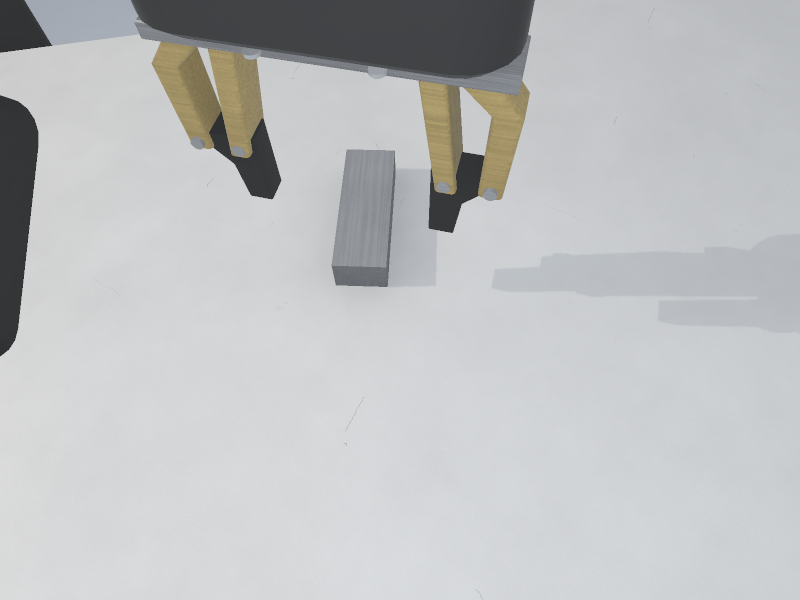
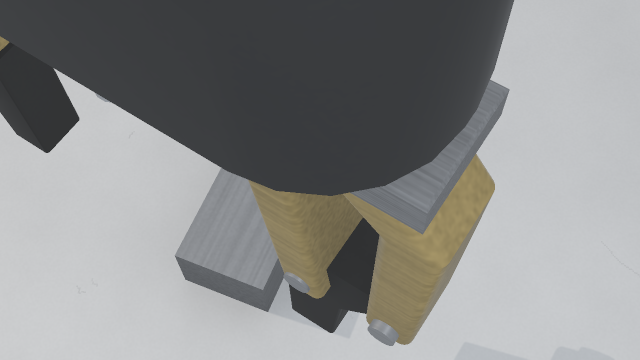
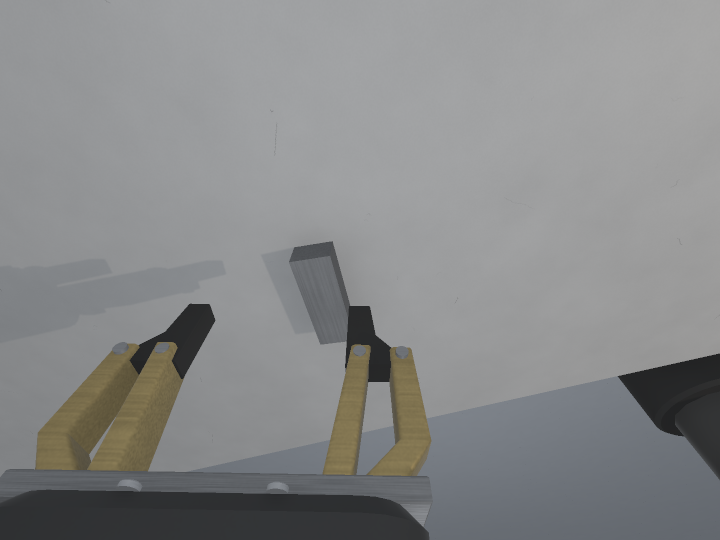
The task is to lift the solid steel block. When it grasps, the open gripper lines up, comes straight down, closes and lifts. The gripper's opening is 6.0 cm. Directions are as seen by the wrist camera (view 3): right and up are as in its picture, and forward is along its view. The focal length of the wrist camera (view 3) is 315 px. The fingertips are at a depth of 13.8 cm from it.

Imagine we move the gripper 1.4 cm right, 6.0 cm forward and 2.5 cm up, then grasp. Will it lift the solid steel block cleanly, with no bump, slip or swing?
Yes

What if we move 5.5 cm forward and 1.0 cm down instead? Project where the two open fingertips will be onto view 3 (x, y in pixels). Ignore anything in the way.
(254, 317) and (352, 318)

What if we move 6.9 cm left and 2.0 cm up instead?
(57, 267) and (192, 269)

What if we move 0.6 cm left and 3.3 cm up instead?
(199, 236) and (335, 238)

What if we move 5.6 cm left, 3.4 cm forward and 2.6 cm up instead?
(140, 256) and (249, 258)
